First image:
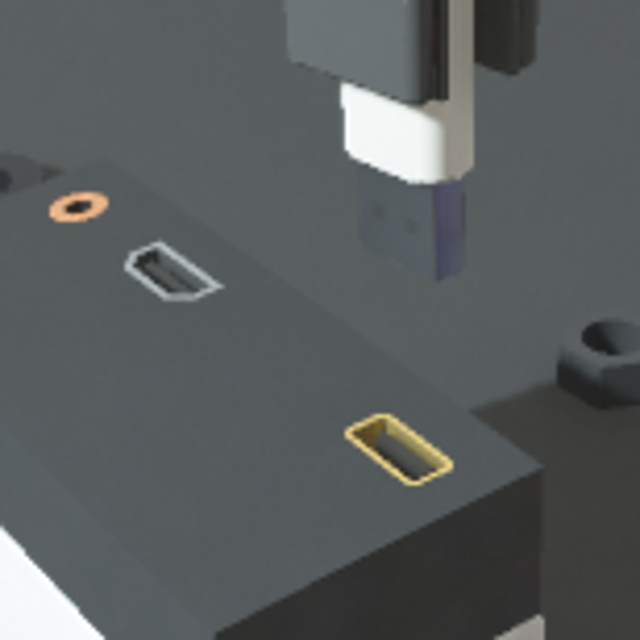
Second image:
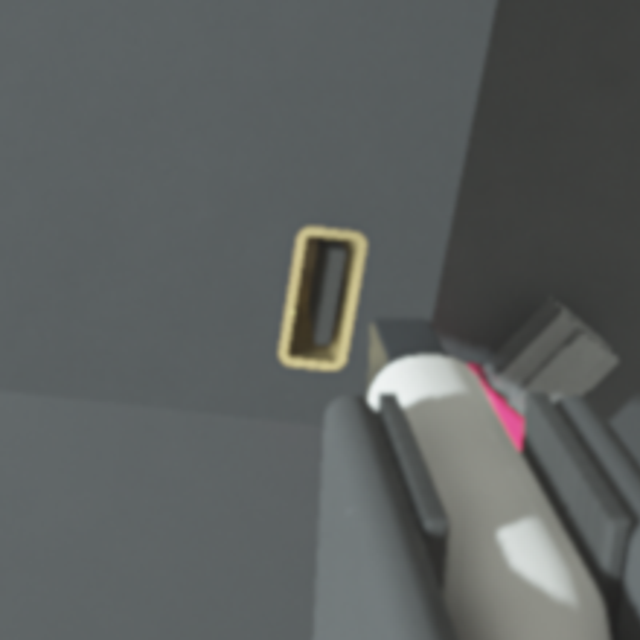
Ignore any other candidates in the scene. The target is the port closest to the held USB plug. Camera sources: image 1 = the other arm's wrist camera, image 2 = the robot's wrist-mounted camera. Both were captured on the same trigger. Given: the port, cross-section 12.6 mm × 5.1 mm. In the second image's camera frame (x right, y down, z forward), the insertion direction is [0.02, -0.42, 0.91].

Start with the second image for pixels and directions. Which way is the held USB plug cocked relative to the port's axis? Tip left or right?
Left
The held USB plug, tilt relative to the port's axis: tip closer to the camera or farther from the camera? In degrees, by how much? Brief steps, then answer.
Tip at (395, 388)
30 mm back along its center line: (470, 574)
If it were straight, that would be at (459, 584)
The difference has a component of 6.9 px closer to the camera
At about 14.08 px/mm, that's 6.9 / 14.08 = 0.5 mm
Its back end leans asin(0.5 / 30) = 1° that way, so its tip points farther from the camera
Final answer: 1 degree farther
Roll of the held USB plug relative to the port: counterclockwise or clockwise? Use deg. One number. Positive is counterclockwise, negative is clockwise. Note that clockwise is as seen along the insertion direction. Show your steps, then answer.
Across its tip, its midline runs from (367, 388) to (423, 388)
Matched to the port, that would run from (367, 386) to (423, 391)
So it's rolled about 6° counterclockwise
Final answer: 6
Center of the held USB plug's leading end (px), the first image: (412, 258)
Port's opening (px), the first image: (398, 448)
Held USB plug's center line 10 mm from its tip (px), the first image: (410, 175)
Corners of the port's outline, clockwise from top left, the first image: (348, 432), (384, 416), (448, 465), (412, 483)
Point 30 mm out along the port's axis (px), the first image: (388, 219)
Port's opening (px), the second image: (321, 300)
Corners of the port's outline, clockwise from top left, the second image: (305, 234), (359, 240), (337, 363), (285, 357)
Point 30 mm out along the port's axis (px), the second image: (354, 434)
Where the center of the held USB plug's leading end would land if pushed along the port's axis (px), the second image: (363, 291)
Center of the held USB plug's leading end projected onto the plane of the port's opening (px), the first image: (417, 431)
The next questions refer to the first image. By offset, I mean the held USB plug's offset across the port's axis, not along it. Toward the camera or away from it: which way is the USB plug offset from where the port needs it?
Away
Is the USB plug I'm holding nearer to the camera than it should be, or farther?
It's farther than it should be.
